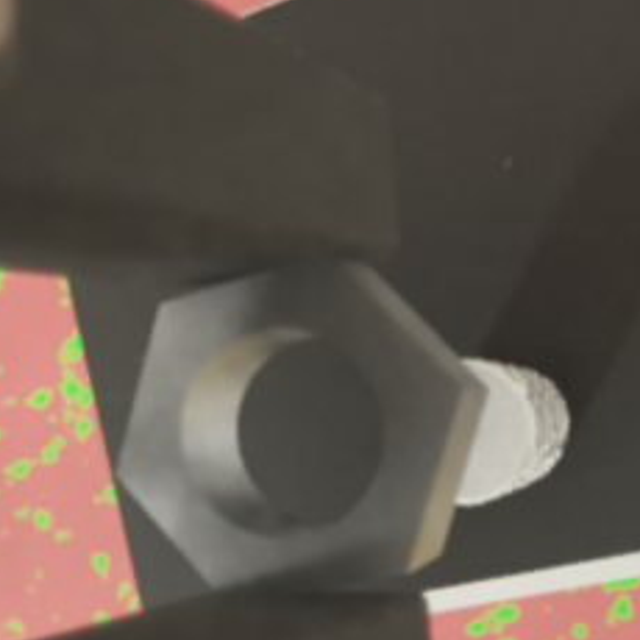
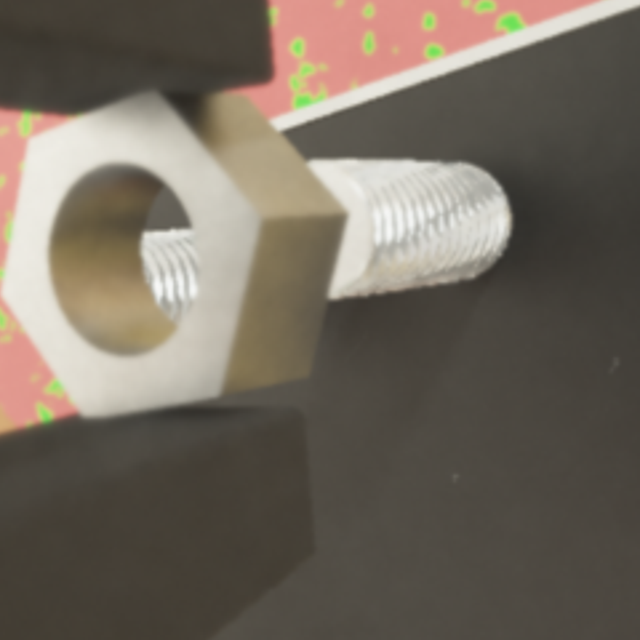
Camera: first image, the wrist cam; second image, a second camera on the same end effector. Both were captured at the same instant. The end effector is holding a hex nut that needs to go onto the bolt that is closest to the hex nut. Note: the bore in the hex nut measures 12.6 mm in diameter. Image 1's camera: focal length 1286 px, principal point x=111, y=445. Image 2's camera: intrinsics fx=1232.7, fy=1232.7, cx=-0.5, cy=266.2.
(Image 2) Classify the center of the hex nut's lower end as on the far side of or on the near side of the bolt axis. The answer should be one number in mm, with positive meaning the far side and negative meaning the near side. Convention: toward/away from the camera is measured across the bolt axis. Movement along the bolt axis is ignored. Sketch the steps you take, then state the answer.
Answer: Leading end at x=213, y=251, bolt at x=310, y=231
Gap along the axis ≈ 21.0 mm
Pushed straight on, it lands at x=367, y=239
Its miss has a component of 55.8 px to the near side
Scale that way ≈ 10.76 px/mm
Offset = 55.8 / 10.76 = 5.2 mm
Answer: -5.2
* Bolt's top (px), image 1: x=459, y=432
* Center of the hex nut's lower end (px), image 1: x=325, y=430
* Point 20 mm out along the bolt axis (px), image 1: x=406, y=439
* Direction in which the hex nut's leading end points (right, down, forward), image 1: [0.42, -0.03, 0.91]
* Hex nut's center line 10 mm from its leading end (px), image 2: x=120, y=259
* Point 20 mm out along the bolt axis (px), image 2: x=162, y=241
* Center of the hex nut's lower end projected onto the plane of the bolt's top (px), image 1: x=394, y=424
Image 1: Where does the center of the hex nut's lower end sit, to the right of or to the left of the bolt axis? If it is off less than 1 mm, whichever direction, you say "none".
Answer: Left
